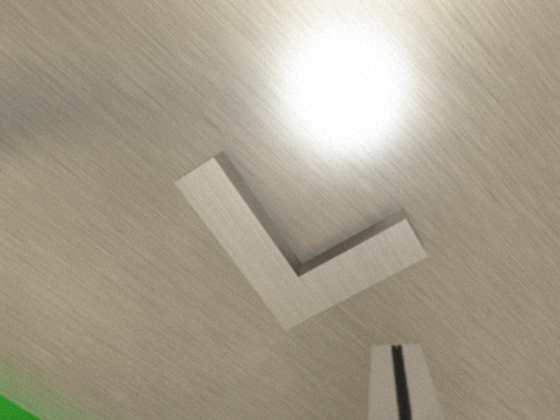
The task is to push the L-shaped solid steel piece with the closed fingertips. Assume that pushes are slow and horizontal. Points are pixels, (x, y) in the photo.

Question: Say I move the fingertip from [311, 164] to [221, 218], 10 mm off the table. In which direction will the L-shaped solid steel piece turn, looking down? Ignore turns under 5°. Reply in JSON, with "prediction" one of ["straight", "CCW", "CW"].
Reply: {"prediction": "CCW"}

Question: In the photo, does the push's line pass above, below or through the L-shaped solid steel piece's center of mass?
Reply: Above it

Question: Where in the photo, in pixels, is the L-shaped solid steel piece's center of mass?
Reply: [298, 250]

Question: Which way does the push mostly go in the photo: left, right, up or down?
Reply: left
